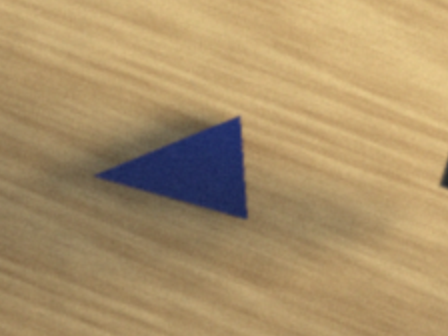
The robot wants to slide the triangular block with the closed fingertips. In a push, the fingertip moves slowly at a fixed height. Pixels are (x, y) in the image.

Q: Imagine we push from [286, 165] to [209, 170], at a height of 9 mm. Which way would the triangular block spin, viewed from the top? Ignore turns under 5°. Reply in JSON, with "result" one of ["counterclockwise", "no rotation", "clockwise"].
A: {"result": "no rotation"}
